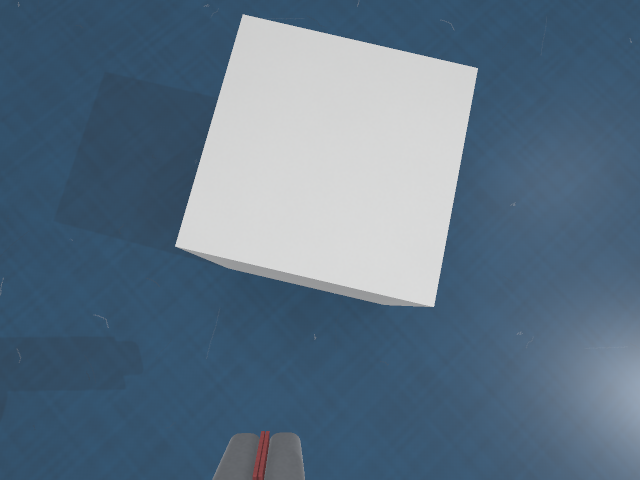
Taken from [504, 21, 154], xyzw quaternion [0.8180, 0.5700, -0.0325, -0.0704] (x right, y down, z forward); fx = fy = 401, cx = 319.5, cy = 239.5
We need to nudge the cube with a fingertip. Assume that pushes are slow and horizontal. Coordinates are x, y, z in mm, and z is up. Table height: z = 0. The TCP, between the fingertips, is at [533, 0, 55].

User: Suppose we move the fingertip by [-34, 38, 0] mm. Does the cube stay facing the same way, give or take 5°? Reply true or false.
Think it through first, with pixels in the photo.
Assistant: The push goes from [265, 453] to [364, 259].
In the photo, it goes mostly up.
The center of mass is at [327, 188]. Projected to the push's height, it's at [332, 162].
The push's line passes right of the center of mass.
Pushing up, right of the center of mass, turns it counterclockwise.
Answer: false

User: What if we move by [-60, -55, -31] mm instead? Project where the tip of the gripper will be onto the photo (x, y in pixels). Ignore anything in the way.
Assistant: [48, 292]

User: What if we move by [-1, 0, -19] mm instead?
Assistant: [271, 424]
